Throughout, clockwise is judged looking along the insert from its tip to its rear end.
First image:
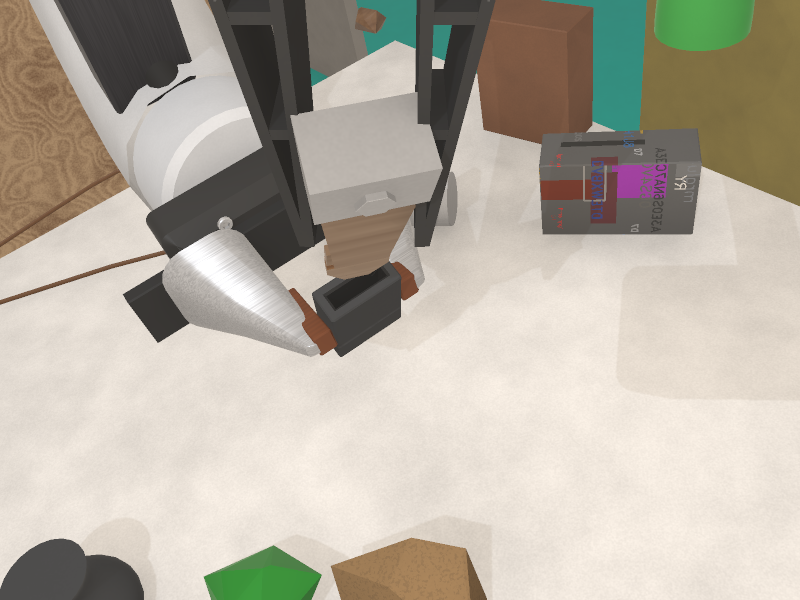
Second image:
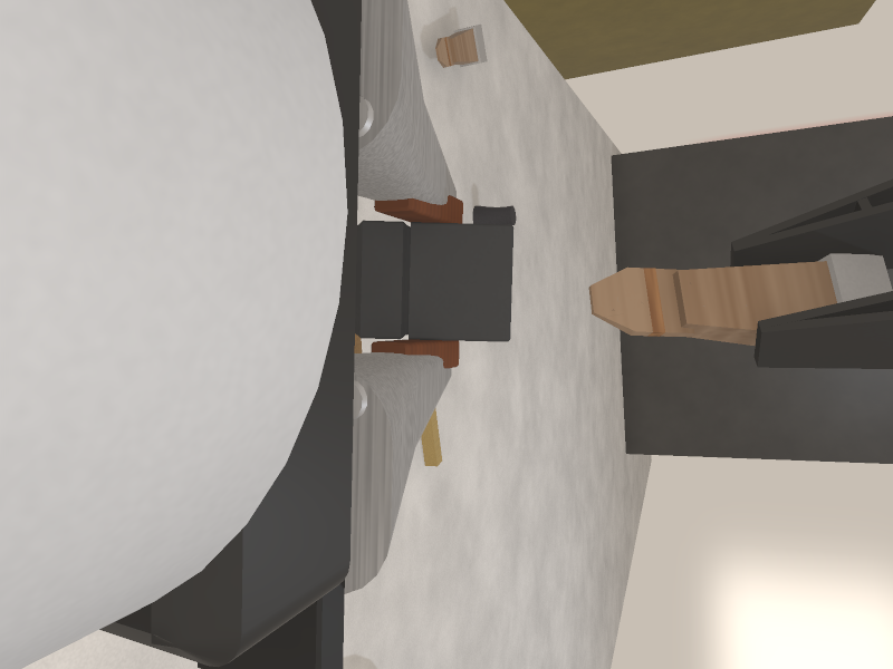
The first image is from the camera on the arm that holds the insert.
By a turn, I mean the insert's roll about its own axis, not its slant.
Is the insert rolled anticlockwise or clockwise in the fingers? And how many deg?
clockwise, 14.5°
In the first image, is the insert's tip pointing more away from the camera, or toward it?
away
